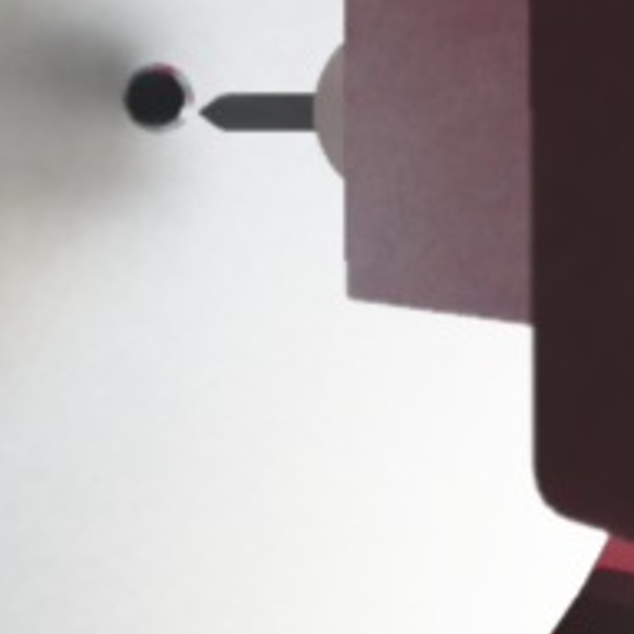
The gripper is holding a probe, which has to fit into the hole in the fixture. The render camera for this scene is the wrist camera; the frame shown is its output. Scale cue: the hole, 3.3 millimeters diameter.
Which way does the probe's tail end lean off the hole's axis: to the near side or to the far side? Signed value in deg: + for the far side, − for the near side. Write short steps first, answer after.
If it were straight, the probe would be seen about 22° from end-on
It's seen about 26° from end-on
Its tail end leans 26 - 22 = 4° to the far side, so its leading end points to the near side
Answer: +4

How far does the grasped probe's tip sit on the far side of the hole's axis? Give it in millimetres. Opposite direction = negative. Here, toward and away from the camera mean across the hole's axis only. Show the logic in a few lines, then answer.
Leading end at (200, 112), hole at (158, 98)
Gap along the axis ≈ 1.4 mm
Pushed straight in, it lands at (190, 112)
Its miss has a component of 31.7 px to the far side
Scale that way ≈ 17.51 px/mm
Offset = 31.7 / 17.51 = 1.8 mm
Answer: +1.8
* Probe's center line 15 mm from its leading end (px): (331, 112)
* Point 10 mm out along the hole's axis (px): (232, 98)
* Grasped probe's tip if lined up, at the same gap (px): (168, 98)
